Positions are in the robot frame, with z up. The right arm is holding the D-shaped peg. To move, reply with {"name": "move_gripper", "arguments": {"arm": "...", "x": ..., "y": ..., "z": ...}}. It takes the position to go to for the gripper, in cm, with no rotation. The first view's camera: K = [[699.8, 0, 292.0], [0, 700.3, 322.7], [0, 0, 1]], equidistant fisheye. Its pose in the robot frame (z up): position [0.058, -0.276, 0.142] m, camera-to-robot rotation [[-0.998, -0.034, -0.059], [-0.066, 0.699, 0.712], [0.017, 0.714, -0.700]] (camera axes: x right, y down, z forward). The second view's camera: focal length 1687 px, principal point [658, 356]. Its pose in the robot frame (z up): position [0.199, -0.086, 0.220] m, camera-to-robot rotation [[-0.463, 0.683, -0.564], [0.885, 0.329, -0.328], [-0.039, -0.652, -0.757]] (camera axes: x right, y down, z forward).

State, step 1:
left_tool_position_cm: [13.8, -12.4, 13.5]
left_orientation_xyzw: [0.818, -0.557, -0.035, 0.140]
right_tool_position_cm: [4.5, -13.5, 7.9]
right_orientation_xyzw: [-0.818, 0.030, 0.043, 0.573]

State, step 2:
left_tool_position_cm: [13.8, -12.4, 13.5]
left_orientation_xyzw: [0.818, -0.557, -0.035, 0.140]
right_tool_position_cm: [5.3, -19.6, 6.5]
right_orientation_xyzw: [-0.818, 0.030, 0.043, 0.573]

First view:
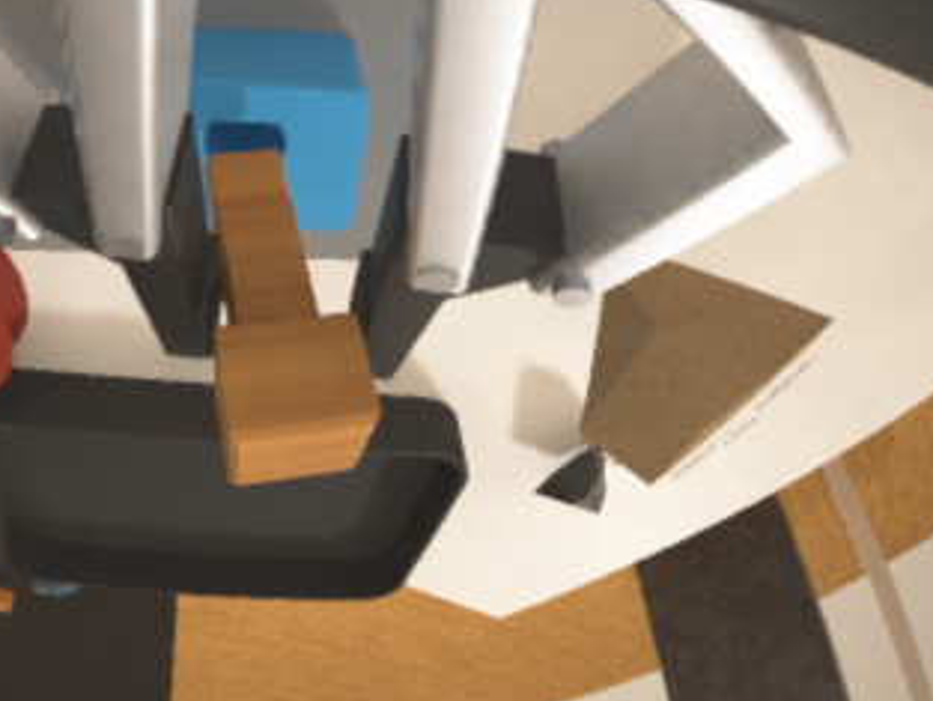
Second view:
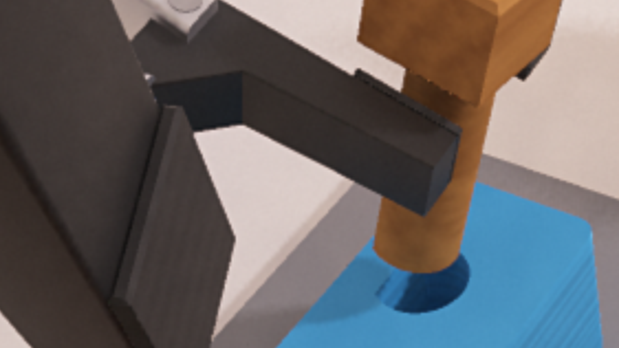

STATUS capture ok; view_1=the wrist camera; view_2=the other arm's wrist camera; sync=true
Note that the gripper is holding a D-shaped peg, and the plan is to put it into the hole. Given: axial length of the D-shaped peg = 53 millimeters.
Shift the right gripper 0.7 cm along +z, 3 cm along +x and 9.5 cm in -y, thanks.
{"name": "move_gripper", "arguments": {"arm": "right", "x": 8.3, "y": -29.1, "z": 7.2}}
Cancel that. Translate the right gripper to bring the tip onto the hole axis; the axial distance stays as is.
{"name": "move_gripper", "arguments": {"arm": "right", "x": 5.3, "y": -19.6, "z": 6.5}}
